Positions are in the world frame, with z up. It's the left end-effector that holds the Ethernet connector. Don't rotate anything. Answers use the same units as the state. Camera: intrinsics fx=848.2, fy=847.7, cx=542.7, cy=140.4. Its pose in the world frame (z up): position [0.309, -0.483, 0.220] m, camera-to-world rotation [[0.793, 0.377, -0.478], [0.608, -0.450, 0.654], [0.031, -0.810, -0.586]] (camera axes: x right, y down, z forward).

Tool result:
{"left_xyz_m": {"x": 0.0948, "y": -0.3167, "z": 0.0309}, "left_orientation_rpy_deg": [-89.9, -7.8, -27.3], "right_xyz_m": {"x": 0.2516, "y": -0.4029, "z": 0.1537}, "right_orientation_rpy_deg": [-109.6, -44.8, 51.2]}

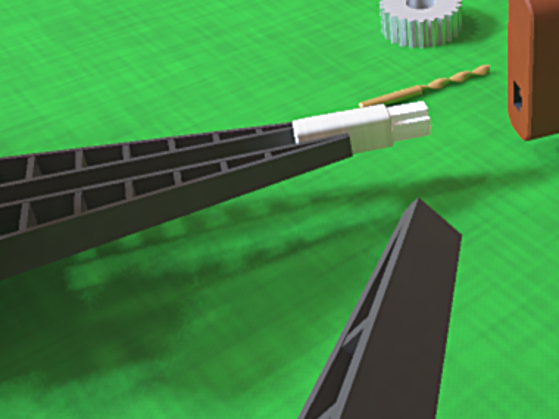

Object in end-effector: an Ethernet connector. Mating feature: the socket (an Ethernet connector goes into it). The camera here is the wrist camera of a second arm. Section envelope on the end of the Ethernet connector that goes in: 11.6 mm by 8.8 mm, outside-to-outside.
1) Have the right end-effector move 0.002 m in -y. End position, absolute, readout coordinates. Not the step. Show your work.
Now at {"x": 0.2516, "y": -0.4029, "z": 0.1537}
Move by {"x": 0.0000, "y": -0.0020, "z": 0.0000}
x: 0.2516 + 0.0000 = 0.2516
y: -0.4029 - 0.0020 = -0.4049
z: 0.1537 + 0.0000 = 0.1537
=> {"x": 0.2516, "y": -0.4049, "z": 0.1537}
